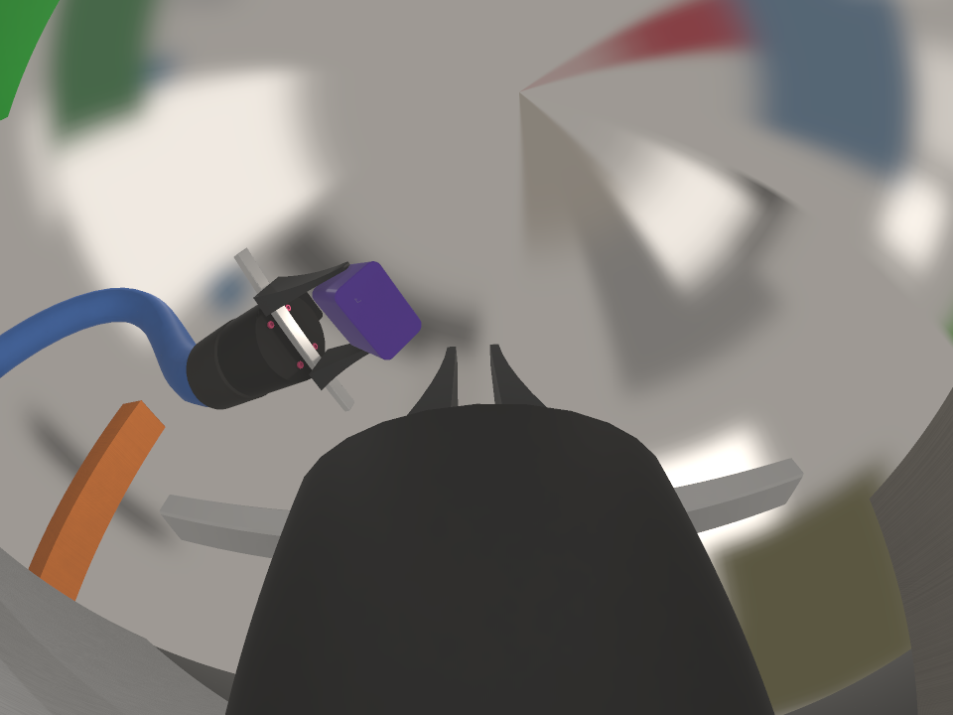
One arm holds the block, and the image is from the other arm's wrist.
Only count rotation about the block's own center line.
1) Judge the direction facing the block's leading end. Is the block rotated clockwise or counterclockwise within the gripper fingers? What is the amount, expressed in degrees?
Counterclockwise, 6 deg
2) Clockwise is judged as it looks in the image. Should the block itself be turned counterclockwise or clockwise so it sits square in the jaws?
Clockwise
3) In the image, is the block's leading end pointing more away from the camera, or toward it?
Toward
